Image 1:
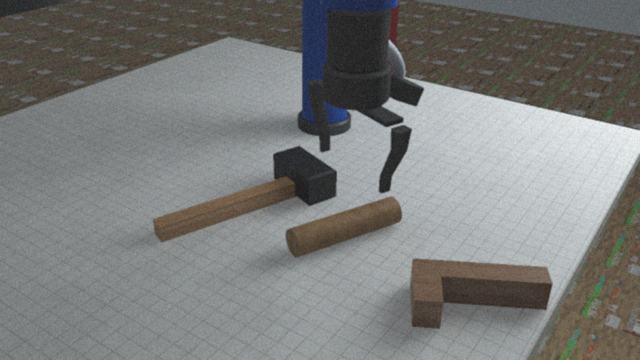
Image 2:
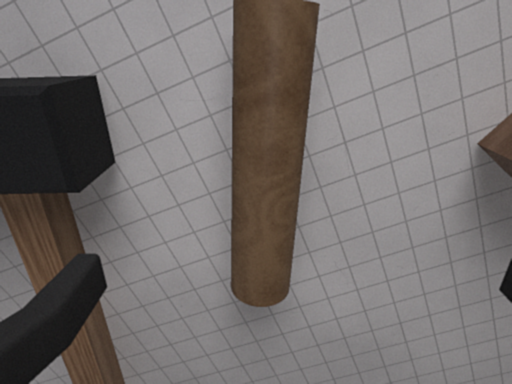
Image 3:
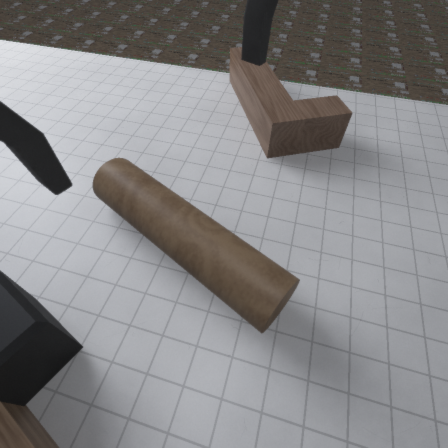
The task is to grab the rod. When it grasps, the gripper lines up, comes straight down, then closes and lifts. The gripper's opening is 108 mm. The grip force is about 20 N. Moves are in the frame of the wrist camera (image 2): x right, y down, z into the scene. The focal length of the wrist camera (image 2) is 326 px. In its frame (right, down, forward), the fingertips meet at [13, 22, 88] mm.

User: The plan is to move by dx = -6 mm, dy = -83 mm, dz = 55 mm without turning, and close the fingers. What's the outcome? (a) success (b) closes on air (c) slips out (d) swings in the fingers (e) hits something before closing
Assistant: a
